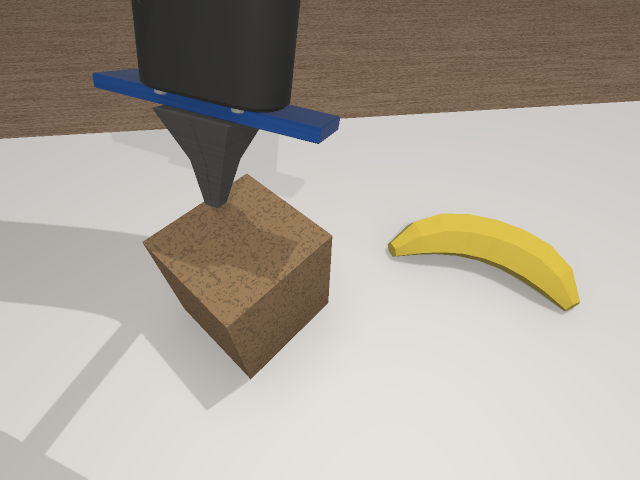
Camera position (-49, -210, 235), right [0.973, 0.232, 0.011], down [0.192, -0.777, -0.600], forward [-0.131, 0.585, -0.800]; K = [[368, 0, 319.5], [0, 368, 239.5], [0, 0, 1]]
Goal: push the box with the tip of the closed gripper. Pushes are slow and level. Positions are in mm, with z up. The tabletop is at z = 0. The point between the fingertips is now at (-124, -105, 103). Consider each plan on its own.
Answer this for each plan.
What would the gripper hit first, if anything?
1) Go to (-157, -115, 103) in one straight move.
Nothing
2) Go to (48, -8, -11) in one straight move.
The box
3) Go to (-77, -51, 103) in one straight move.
Nothing
